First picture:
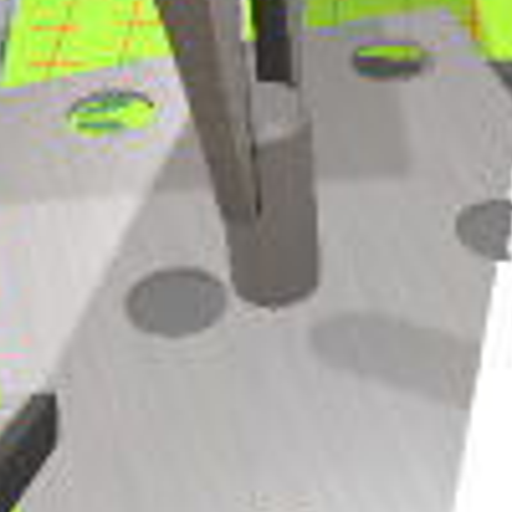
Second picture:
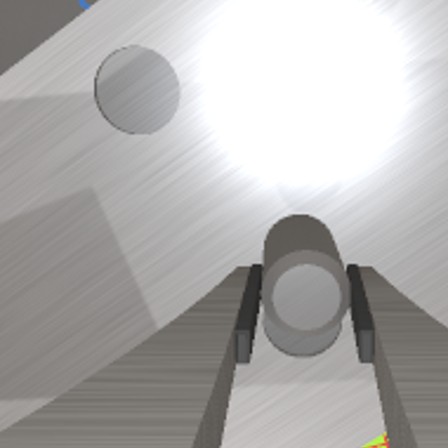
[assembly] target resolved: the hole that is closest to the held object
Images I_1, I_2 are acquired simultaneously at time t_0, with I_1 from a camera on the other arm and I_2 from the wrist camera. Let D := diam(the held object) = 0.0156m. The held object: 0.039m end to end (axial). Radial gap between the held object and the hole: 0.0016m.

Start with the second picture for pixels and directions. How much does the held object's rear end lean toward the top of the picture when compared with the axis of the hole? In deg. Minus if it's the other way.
-1
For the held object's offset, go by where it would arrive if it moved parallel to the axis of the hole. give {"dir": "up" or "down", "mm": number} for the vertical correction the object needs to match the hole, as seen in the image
{"dir": "down", "mm": 19.2}
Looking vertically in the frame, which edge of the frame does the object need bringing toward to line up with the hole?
The bottom edge
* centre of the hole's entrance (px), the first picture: (176, 301)
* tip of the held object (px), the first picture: (276, 285)
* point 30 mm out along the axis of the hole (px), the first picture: (160, 167)
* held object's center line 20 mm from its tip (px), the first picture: (268, 196)
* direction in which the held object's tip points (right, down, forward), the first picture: [0.02, 0.66, 0.75]
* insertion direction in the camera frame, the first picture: [0.00, 0.69, 0.73]
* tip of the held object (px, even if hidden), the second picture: (299, 247)
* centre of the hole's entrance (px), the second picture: (302, 320)
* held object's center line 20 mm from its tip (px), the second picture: (302, 269)
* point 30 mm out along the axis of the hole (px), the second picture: (302, 365)
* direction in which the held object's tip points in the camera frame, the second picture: [-0.04, -0.26, 0.96]
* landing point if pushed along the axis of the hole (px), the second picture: (299, 240)
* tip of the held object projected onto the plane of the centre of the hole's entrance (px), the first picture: (278, 317)
